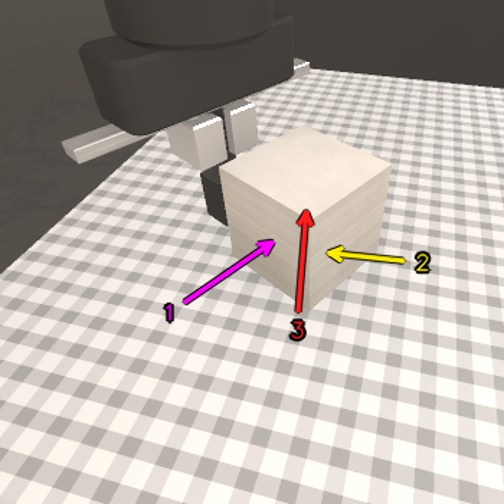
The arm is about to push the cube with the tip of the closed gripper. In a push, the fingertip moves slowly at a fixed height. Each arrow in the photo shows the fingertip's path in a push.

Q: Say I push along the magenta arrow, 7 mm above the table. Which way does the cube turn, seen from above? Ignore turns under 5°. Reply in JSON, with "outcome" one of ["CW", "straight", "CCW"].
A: {"outcome": "CW"}
